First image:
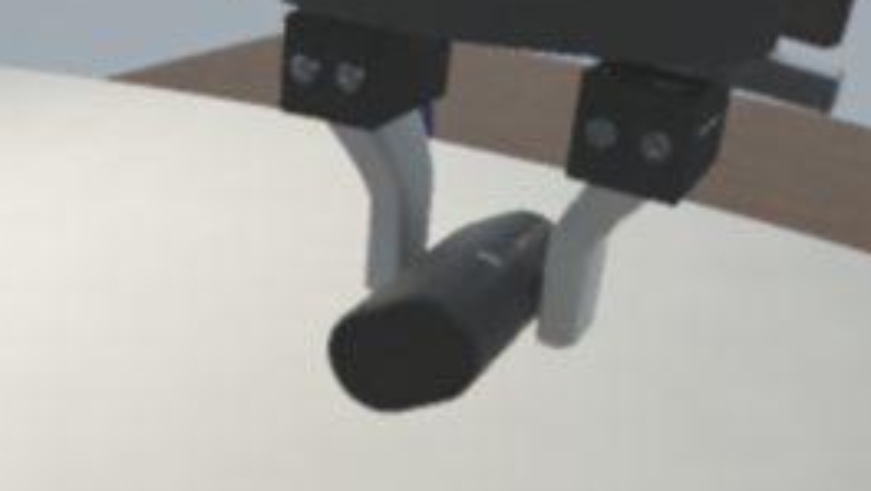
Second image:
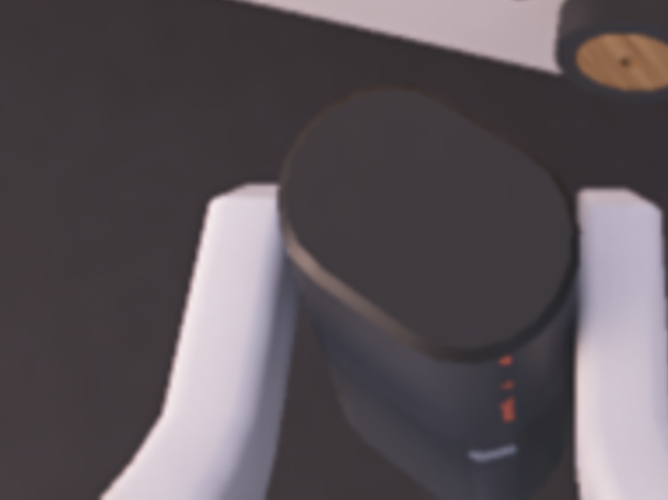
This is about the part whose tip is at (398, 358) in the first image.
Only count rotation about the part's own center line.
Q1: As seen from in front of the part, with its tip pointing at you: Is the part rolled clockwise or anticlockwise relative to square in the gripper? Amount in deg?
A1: 31° anticlockwise
